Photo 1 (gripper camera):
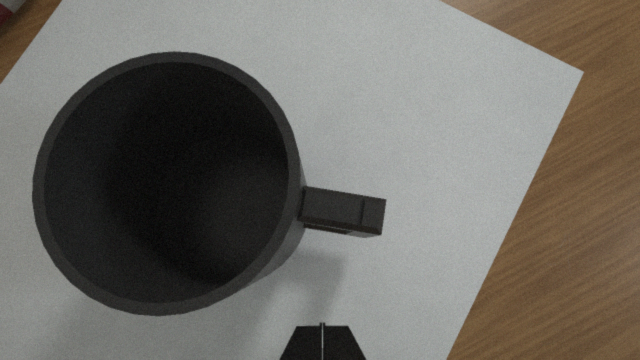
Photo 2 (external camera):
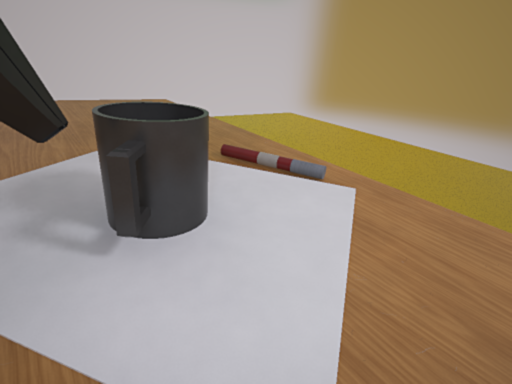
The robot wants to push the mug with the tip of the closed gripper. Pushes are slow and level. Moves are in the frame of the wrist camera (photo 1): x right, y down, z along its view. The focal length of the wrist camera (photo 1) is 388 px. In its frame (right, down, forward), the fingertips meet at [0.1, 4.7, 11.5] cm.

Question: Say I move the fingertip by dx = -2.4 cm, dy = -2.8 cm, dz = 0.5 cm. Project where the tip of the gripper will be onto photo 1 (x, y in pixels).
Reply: [243, 241]

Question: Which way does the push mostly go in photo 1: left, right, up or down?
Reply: up

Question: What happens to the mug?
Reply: It slides along with almost no turn.

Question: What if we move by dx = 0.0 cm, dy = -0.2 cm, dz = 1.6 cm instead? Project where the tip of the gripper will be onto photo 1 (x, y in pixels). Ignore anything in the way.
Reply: [322, 314]

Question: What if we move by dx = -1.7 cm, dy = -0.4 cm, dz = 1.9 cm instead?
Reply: [274, 304]

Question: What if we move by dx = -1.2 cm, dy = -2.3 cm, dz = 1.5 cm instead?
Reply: [286, 251]
